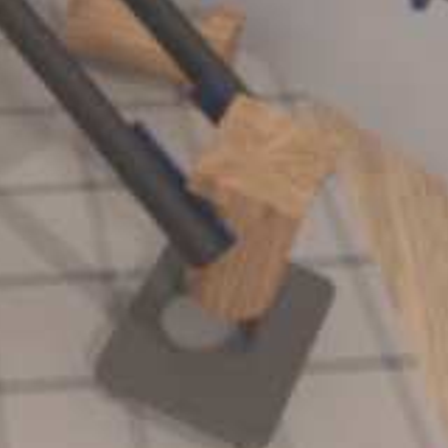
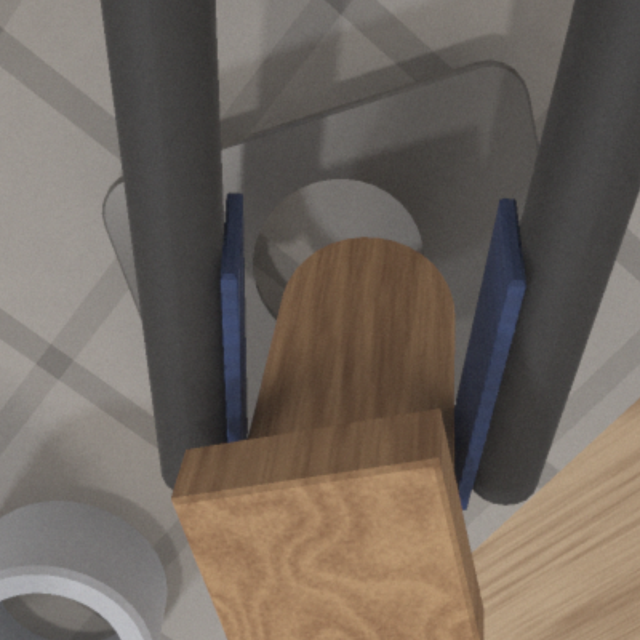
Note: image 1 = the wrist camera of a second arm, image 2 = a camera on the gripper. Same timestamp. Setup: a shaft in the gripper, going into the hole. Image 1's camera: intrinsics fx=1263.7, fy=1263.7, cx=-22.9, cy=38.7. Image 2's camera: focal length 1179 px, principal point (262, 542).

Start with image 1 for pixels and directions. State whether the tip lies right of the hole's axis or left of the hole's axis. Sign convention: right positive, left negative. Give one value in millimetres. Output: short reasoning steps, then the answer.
Tip at (230, 279), hole at (209, 321)
Gap along the axis ≈ 15.3 mm
Pushed straight in, it lands at (223, 318)
Its miss has a component of 13.1 px right
Scale that way ≈ 4.02 px/mm
Offset = 13.1 / 4.02 = 3.3 mm
Answer: 3.3
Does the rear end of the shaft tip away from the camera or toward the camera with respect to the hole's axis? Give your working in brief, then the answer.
Tip at (230, 279)
50 mm back along its center line: (266, 158)
If it were straight, that would be at (258, 131)
The difference has a component of 23.0 px toward the camera
At about 3.07 px/mm, that's 23.0 / 3.07 = 7.5 mm
Its rear end leans asin(7.5 / 50) = 9° that way, so its tip points away from the camera
Answer: toward
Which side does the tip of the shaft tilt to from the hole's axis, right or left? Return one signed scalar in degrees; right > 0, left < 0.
-3
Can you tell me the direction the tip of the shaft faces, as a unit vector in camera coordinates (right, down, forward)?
[0.00, 0.67, 0.75]
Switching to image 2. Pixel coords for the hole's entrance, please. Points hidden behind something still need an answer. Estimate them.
(338, 265)
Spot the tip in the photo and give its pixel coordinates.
(366, 318)
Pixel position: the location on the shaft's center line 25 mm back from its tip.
(353, 425)
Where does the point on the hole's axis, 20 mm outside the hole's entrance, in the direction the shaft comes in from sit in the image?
(342, 319)
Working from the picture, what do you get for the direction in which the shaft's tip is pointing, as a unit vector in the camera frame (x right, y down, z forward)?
[0.13, -0.63, 0.77]
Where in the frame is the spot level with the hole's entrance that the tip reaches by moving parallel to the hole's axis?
(361, 277)
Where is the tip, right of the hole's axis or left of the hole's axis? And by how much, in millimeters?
right, 3.1 mm
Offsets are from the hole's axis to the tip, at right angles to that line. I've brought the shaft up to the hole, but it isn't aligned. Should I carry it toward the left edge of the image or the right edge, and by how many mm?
The left edge, 3.1 mm
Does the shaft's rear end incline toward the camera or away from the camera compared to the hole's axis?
away
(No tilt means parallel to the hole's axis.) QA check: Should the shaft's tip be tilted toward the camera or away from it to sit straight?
The tip should be tilted 6° away from the camera.
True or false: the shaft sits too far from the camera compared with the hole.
True
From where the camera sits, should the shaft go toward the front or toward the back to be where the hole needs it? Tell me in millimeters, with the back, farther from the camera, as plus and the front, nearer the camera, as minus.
-2.2 mm
